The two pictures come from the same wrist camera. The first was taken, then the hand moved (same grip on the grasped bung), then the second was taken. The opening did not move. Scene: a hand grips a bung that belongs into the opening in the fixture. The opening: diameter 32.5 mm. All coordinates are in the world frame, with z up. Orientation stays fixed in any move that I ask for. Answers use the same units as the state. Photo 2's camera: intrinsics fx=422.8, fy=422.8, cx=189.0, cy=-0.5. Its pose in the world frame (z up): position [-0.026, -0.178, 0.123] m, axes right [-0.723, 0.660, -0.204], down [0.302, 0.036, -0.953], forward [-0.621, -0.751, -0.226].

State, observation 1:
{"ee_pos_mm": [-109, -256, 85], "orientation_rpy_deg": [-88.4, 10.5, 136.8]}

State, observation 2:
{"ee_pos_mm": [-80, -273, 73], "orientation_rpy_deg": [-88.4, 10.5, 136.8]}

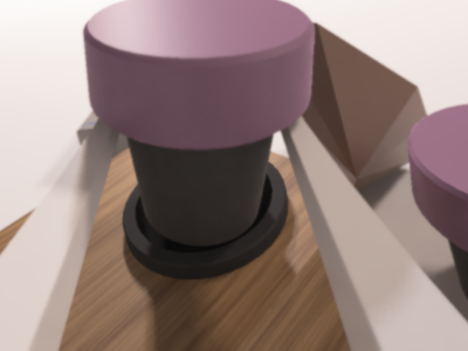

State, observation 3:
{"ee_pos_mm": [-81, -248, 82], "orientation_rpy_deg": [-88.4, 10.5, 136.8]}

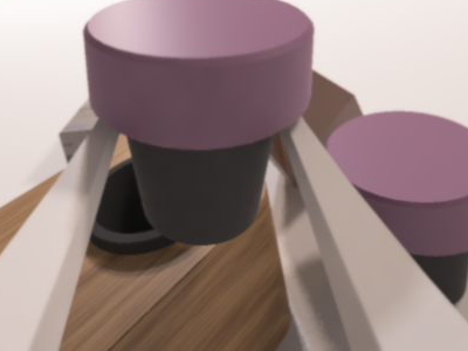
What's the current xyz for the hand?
[-81, -248, 82]
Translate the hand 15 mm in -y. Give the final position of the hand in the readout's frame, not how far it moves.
[-81, -263, 82]
